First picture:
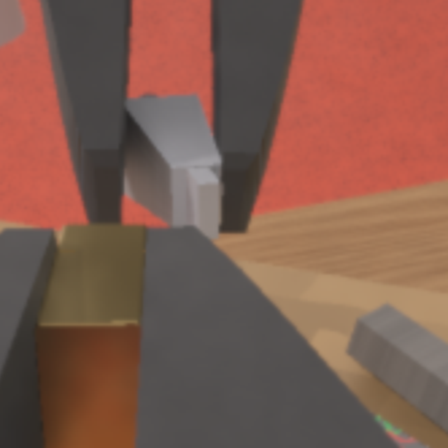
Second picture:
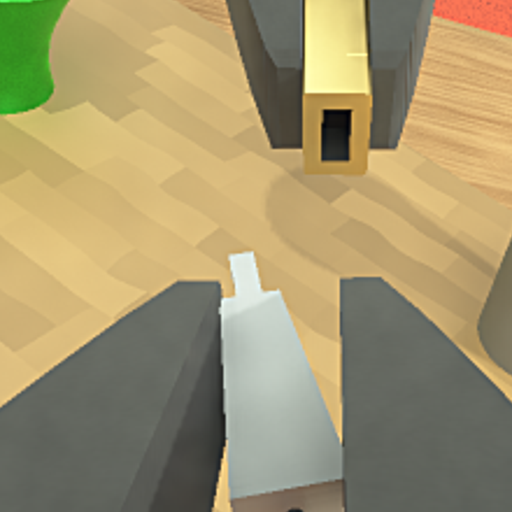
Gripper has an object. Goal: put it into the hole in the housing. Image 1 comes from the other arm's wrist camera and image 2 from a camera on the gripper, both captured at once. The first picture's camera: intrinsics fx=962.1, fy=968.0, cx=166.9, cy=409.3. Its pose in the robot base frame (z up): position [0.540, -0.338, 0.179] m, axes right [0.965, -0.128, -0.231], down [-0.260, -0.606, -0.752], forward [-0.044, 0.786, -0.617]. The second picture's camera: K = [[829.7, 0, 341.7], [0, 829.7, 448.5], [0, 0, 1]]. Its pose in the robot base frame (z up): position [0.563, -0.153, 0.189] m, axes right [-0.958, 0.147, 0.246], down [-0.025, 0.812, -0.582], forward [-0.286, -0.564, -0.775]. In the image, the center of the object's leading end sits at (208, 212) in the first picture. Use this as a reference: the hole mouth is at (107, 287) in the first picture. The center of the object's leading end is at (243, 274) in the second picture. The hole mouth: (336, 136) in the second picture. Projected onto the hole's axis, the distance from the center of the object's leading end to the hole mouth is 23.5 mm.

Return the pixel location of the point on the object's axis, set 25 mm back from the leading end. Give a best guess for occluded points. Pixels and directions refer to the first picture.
(169, 157)
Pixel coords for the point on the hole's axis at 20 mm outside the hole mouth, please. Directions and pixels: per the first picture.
(115, 224)
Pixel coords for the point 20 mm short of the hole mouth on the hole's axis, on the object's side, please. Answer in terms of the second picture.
(339, 253)
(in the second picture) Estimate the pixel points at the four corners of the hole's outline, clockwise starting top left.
(321, 109), (352, 109), (349, 161), (321, 161)
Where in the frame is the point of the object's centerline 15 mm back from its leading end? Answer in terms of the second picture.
(264, 377)
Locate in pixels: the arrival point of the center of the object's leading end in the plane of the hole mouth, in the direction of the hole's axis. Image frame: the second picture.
(249, 133)
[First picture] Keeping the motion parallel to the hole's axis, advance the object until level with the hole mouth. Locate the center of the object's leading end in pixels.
(217, 283)
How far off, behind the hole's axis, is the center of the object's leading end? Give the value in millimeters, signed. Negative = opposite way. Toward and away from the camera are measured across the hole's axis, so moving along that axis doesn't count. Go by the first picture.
-0.5
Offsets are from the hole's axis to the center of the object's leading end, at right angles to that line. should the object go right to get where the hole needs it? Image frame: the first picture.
no
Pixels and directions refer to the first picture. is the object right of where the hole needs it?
yes
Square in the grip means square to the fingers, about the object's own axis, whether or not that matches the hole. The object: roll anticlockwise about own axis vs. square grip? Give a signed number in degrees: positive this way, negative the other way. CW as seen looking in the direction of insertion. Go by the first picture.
-2
